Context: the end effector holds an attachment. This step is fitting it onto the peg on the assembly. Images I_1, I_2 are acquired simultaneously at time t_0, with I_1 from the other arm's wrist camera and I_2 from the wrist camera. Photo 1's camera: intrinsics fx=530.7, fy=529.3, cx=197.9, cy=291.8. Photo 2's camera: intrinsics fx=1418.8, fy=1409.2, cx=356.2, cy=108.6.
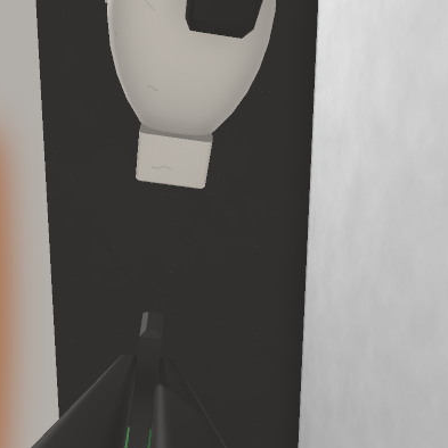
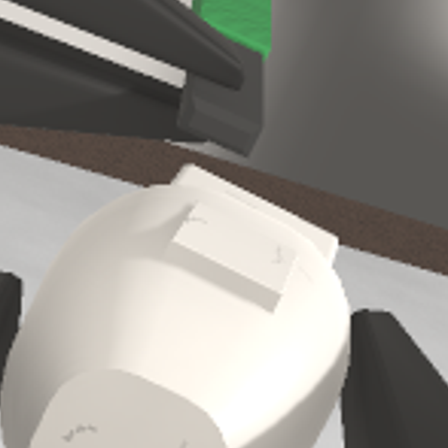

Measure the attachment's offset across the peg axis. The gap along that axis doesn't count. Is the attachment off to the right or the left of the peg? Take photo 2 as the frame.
It's off to the right.
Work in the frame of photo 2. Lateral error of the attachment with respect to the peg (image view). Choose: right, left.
Right
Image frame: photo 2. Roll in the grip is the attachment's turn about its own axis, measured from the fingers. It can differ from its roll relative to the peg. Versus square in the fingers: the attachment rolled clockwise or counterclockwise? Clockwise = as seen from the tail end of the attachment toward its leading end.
Clockwise
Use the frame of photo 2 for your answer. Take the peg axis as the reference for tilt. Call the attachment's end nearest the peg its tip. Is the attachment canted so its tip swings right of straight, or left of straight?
Right
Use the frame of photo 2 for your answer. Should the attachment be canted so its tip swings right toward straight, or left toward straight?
Left
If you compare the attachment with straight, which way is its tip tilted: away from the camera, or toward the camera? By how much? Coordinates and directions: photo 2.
Away from the camera, 3.7 degrees
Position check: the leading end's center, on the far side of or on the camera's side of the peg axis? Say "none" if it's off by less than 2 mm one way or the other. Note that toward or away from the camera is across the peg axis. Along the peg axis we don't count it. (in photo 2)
none
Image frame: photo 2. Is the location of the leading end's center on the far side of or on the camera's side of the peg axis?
Far side
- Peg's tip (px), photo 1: [152, 321]
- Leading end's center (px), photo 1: [172, 164]
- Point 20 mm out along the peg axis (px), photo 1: [164, 226]
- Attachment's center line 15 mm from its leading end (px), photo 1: [182, 76]
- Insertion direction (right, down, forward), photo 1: [-0.14, 0.87, 0.46]
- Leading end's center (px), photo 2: [238, 250]
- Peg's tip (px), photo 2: [219, 130]
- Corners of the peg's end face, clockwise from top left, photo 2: [196, 109], [250, 134], [242, 150], [188, 125]
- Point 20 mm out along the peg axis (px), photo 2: [213, 195]
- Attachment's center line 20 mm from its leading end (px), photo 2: [194, 334]
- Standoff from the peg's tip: 30.4 mm
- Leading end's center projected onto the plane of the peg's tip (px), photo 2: [242, 141]
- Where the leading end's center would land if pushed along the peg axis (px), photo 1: [154, 313]
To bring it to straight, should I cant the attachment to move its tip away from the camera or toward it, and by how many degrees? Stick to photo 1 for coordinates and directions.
Tip toward the camera, 10.0°
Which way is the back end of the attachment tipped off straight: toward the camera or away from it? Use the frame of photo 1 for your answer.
The back end is tipped toward the camera.
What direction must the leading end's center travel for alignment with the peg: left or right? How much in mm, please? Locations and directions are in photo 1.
0.1 mm left
